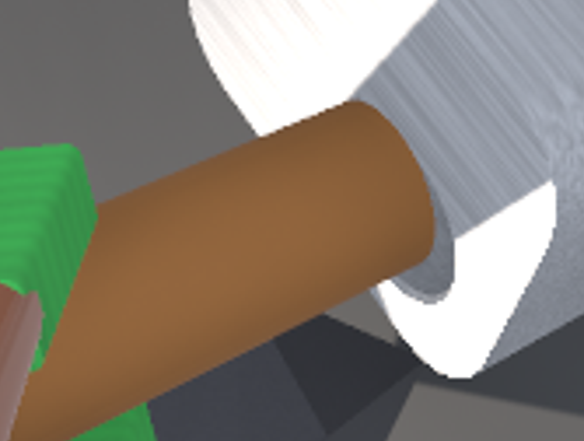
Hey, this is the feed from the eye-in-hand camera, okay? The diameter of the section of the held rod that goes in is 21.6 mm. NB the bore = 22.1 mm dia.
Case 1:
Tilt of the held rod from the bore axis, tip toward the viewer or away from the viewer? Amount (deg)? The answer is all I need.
0.0°

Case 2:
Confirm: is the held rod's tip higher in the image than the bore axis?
yes

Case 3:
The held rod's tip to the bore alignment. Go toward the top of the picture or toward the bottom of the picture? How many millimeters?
4 mm down

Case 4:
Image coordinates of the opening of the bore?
[395, 215]

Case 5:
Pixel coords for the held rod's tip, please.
[380, 183]

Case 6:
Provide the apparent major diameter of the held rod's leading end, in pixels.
178

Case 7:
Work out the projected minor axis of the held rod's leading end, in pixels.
81

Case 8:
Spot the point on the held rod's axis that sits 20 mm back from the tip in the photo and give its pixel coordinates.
[237, 249]

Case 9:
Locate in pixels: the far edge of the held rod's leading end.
[346, 200]

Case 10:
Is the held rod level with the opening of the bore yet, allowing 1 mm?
yes

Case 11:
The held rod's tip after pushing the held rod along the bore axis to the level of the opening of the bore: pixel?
[381, 183]

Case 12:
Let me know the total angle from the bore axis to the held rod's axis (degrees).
0.0
